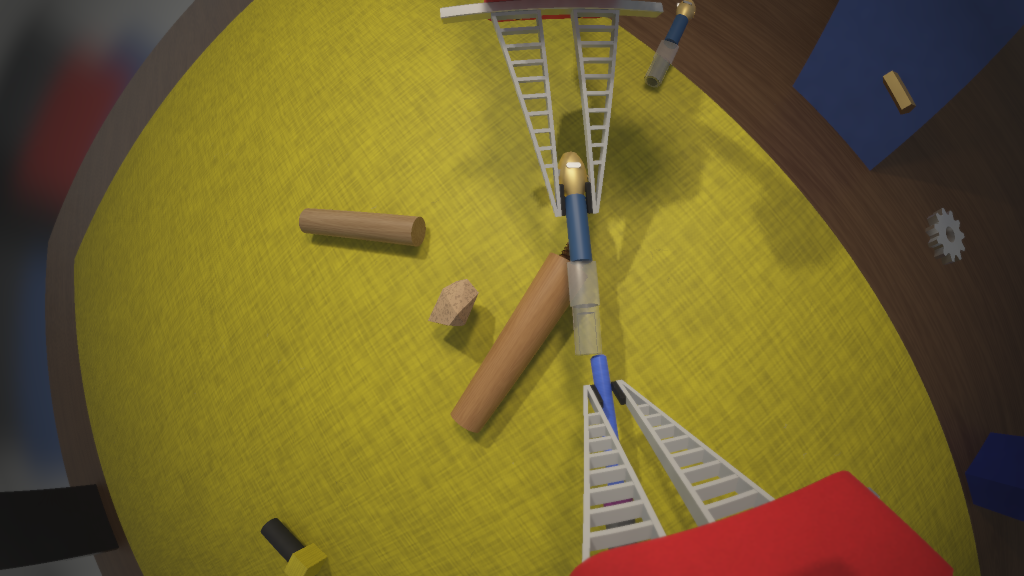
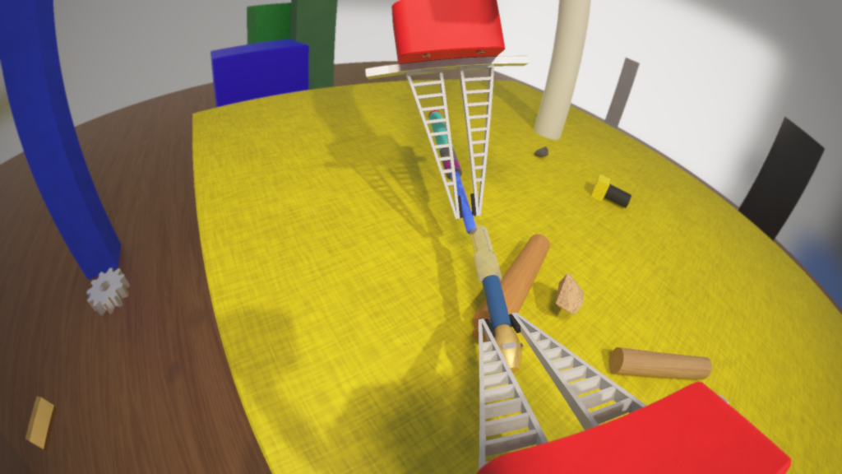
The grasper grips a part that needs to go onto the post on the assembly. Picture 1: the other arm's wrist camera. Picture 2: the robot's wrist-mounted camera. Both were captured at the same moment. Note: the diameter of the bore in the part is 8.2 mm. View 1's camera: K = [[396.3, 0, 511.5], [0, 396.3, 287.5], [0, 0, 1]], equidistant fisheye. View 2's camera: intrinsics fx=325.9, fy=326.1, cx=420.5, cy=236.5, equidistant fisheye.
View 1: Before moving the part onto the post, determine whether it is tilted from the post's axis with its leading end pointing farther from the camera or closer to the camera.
farther
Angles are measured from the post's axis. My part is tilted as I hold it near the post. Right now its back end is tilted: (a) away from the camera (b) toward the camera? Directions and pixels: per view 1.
b
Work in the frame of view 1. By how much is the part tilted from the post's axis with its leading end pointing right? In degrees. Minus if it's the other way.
-5
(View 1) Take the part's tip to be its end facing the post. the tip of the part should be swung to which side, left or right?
right
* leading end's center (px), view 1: x=588, y=354
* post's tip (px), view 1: x=597, y=355
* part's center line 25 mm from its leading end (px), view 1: x=584, y=301
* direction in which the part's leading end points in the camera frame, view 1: [0.05, 0.98, -0.21]
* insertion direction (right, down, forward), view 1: [0.11, 0.94, -0.33]
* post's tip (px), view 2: x=472, y=231
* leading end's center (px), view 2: x=478, y=232
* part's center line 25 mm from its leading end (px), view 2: x=485, y=258
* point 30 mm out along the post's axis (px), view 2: x=482, y=267
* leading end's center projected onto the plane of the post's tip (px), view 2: x=478, y=230
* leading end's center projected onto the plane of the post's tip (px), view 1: x=589, y=356
